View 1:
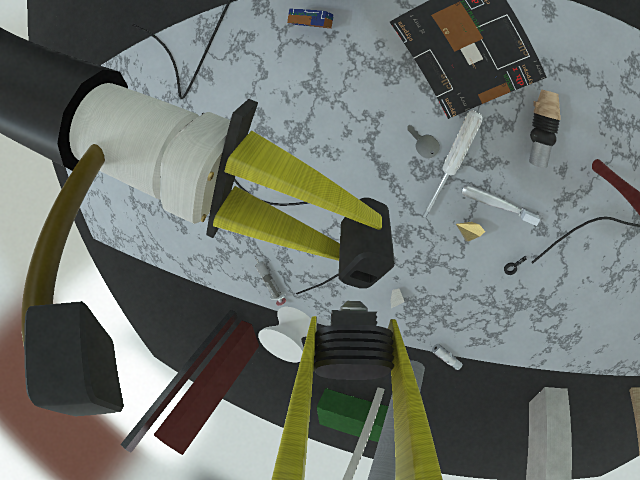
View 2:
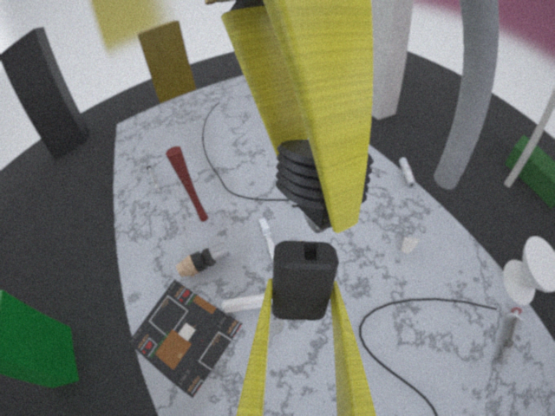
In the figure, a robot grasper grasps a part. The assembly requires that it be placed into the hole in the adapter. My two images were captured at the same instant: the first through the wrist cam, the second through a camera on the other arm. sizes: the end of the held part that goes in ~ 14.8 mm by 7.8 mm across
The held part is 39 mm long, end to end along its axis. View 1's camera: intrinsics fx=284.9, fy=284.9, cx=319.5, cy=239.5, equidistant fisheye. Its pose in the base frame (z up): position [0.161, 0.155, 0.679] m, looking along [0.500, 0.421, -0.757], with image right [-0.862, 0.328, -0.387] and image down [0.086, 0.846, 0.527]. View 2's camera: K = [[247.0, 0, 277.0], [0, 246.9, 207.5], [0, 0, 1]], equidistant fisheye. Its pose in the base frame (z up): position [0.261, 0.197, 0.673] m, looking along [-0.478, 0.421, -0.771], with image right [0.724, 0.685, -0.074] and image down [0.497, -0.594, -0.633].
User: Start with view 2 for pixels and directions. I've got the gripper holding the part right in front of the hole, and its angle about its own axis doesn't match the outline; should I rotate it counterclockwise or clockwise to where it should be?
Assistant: Rotate it 24° clockwise.
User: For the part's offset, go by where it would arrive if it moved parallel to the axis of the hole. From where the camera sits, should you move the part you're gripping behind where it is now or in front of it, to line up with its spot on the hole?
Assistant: Behind
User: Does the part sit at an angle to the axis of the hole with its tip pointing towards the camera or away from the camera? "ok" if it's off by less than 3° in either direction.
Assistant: ok
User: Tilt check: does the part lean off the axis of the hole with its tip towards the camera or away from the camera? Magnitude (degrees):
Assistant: Towards, 1°
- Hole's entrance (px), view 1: (363, 276)
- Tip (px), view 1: (353, 302)
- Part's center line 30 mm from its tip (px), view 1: (353, 356)
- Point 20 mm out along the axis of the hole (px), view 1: (363, 307)
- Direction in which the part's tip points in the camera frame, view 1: [0.06, -0.77, 0.63]
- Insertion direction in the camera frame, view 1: [0.08, -0.76, 0.64]
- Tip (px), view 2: (315, 228)
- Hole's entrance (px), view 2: (311, 251)
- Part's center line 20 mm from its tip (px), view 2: (320, 189)
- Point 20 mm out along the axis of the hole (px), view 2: (315, 219)
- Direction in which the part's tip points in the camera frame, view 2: [-0.04, 0.89, 0.45]
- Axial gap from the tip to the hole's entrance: 19.2 mm
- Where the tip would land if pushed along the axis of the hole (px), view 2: (311, 259)
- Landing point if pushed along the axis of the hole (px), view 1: (354, 273)
